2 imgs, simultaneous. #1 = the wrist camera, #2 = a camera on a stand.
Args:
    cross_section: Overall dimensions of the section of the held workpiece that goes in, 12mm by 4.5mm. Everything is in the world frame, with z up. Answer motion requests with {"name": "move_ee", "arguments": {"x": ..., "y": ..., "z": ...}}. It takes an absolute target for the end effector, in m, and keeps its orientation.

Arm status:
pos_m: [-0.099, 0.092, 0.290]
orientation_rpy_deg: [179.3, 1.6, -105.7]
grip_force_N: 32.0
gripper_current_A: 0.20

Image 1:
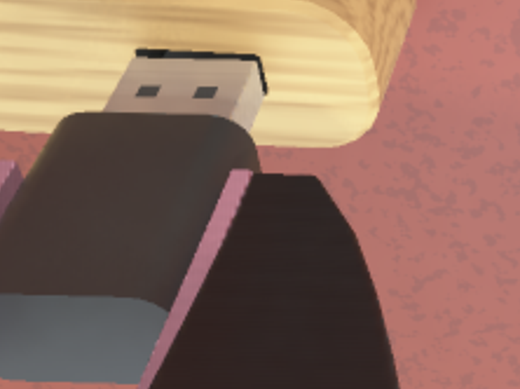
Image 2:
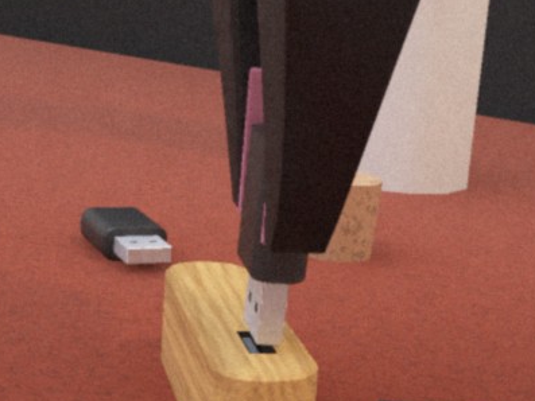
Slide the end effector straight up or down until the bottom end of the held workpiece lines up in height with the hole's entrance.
{"name": "move_ee", "arguments": {"x": -0.099, "y": 0.092, "z": 0.288}}
